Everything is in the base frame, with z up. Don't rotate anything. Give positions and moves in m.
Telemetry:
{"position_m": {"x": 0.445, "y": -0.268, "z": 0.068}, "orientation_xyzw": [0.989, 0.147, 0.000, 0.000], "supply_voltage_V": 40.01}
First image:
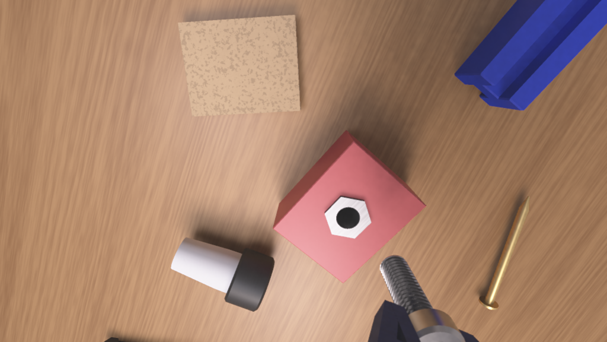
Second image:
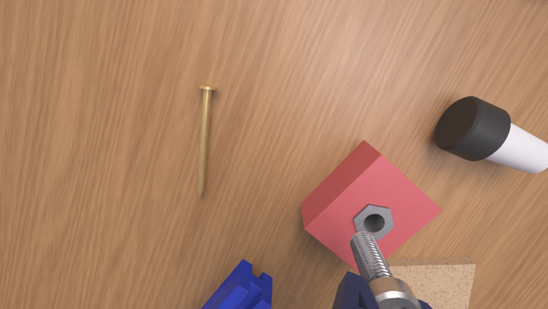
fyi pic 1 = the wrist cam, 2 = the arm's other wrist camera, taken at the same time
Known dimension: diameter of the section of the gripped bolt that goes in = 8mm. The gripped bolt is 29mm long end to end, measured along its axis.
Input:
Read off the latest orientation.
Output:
[0.989, 0.147, 0.000, 0.000]
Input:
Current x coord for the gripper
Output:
0.445 m
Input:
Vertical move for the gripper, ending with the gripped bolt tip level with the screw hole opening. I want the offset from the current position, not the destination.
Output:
{"x": 0.000, "y": 0.000, "z": -0.021}
